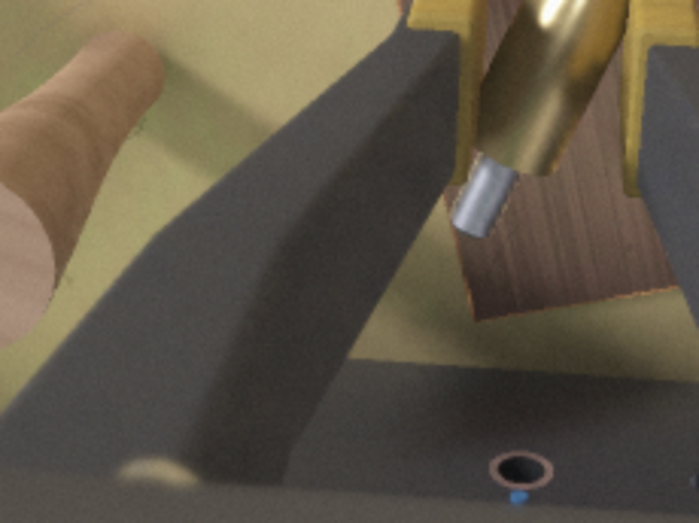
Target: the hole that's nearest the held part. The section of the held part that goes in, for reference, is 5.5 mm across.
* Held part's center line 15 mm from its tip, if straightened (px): (474, 105)
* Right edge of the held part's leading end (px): (483, 236)
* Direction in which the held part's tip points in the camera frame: [-0.42, 0.87, 0.25]
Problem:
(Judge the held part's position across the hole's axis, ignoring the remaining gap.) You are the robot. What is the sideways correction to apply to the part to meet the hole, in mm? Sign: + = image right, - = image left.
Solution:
+7.8 mm
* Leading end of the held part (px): (468, 229)
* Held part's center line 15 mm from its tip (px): (523, 116)
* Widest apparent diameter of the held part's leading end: 34 px
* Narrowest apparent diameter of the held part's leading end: 13 px
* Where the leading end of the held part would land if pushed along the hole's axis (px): (456, 467)
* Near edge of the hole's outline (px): (521, 484)
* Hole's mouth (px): (521, 470)
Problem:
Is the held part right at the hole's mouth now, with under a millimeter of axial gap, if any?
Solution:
No
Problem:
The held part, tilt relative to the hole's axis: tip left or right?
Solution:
Left
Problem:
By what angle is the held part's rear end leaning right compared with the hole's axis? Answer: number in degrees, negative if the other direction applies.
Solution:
21.5
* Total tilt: 21.5°
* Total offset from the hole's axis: 7.8 mm
